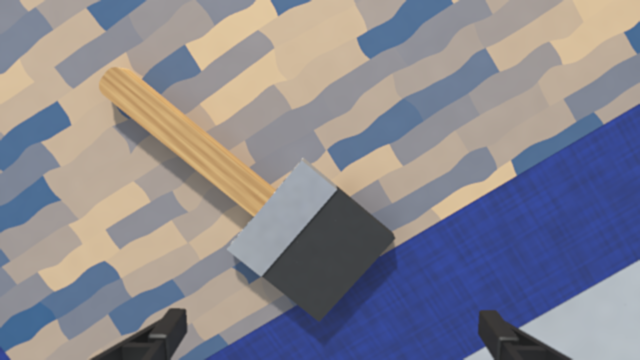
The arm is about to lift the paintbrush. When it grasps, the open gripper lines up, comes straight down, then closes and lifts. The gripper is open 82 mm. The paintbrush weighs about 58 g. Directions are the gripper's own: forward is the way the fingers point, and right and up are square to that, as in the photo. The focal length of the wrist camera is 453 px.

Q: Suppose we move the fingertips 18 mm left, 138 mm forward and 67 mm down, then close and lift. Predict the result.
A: It slips out as the fingers close.

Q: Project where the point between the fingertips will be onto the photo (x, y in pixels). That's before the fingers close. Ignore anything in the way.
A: (302, 313)

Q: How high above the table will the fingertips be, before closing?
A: 9 mm

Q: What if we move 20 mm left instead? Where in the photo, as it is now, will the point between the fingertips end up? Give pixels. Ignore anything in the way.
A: (262, 321)

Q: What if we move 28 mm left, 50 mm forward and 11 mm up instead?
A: (259, 231)
